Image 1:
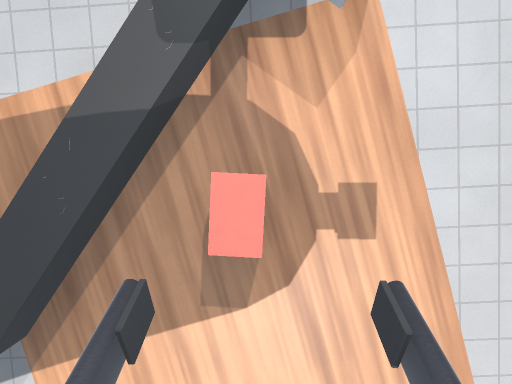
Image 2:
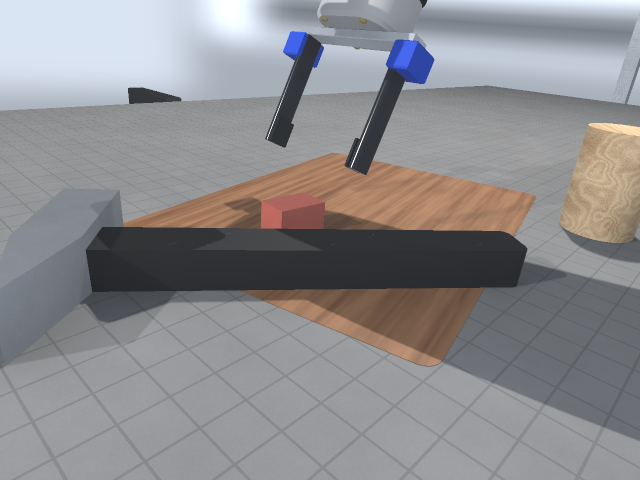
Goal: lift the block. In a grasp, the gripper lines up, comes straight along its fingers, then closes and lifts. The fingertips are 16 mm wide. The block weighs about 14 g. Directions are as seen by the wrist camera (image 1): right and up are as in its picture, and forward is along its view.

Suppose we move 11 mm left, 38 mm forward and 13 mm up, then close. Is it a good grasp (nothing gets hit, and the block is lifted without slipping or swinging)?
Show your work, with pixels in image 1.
Open fingertips: (158, 237) and (316, 237)
Their height above the table: 6 mm
Way in: clear.
The fingers overlap it by 14 mm from their tips.
Width at the pads: 22 mm
Once gripped, the pads press on it head-on.
Weight: about 14 g
Center of mass: (238, 212)
The pads can hold that.
Answer: Yes.
